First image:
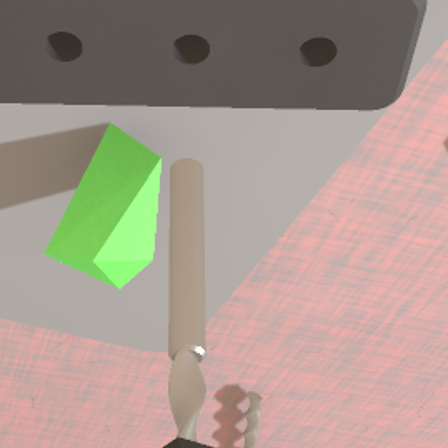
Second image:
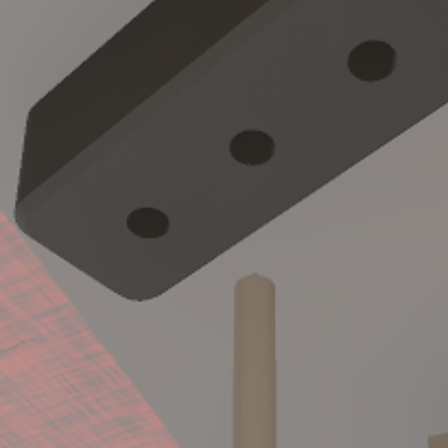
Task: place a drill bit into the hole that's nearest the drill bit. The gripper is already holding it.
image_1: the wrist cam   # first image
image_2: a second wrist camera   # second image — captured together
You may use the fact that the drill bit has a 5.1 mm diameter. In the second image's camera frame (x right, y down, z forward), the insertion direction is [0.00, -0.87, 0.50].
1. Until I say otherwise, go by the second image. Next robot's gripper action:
Move the drill bit 0.6 mm away from the camera. Then slide it straight in.

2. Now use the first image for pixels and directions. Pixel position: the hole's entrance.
(190, 49)

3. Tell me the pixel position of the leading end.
(186, 167)

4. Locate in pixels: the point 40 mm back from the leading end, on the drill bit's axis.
(187, 401)

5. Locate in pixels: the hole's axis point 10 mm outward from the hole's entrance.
(191, 94)

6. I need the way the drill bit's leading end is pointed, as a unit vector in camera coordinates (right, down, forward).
[0.00, -0.86, 0.50]

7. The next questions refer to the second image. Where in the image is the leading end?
(254, 285)

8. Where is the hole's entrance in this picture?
(252, 147)

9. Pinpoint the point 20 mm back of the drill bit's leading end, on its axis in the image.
(254, 417)

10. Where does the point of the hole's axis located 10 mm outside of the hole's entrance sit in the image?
(252, 202)

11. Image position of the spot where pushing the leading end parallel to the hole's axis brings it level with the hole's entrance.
(255, 144)

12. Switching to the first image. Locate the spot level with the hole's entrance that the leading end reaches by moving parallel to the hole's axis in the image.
(186, 50)
